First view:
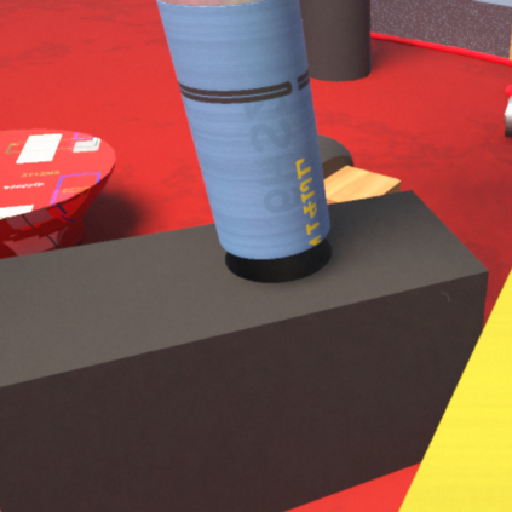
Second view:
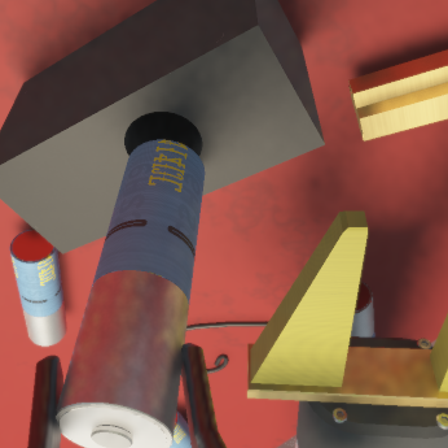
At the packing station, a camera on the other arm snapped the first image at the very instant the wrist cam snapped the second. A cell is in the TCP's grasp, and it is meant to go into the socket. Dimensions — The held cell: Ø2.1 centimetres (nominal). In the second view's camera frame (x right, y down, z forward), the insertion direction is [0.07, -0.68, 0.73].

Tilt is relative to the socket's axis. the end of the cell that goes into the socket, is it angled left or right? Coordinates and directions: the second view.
right

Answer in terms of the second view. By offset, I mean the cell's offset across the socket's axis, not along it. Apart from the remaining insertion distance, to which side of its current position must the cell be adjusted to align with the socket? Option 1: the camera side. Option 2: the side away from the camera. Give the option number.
1

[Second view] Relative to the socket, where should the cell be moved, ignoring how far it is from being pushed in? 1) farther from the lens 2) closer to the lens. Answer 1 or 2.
2

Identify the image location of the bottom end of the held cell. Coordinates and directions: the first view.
(276, 232)

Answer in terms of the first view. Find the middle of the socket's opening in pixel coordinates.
(279, 253)

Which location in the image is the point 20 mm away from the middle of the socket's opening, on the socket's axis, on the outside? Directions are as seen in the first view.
(267, 162)

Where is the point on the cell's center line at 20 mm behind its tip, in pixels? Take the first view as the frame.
(256, 132)

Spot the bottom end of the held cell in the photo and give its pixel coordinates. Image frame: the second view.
(165, 170)

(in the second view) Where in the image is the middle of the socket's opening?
(163, 144)

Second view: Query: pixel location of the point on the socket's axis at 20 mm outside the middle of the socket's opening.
(157, 194)

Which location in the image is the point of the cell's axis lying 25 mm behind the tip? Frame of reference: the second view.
(151, 239)

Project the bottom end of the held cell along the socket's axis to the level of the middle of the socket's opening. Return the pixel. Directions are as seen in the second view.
(167, 153)

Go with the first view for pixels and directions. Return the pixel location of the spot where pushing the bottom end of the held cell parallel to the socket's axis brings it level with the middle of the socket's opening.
(280, 262)
